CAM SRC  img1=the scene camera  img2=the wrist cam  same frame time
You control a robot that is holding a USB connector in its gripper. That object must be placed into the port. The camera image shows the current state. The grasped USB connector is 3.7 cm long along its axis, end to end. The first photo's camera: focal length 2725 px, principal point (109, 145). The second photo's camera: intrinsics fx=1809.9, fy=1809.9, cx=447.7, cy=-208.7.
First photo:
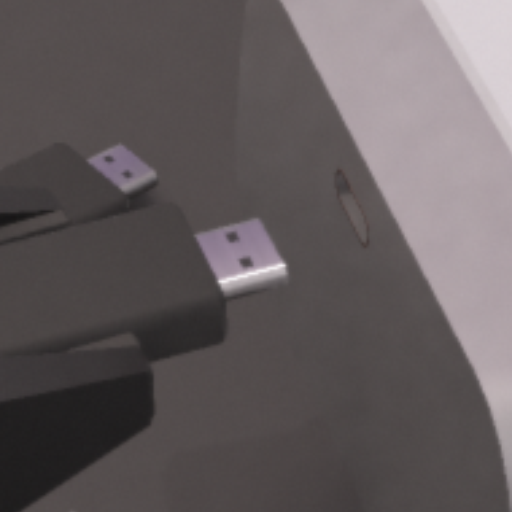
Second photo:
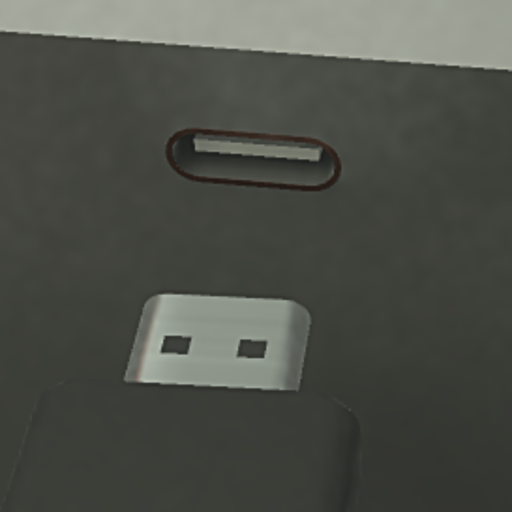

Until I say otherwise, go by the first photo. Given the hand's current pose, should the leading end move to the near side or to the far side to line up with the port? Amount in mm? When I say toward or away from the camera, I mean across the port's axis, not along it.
near side, 2 mm
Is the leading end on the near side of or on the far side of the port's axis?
far side
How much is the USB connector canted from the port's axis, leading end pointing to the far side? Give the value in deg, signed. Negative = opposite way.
-1
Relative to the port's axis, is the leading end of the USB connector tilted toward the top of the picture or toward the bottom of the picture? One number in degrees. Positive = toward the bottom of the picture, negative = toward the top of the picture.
-6
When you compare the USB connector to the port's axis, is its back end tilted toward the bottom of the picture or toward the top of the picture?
down
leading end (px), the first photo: (274, 250)
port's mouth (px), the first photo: (352, 207)
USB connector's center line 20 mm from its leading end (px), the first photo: (64, 306)
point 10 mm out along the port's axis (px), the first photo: (246, 224)
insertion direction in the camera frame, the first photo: [0.97, -0.14, 0.21]
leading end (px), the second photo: (228, 310)
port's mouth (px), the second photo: (253, 159)
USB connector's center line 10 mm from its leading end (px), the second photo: (189, 484)
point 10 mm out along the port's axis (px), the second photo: (206, 294)
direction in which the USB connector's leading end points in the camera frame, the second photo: [0.07, -0.54, 0.84]
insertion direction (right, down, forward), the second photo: [0.12, -0.46, 0.88]
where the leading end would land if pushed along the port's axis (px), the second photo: (259, 213)
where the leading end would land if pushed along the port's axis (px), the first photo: (349, 238)
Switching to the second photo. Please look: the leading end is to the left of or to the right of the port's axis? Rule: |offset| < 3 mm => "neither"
neither
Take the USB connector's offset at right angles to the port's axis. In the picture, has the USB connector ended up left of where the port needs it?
No
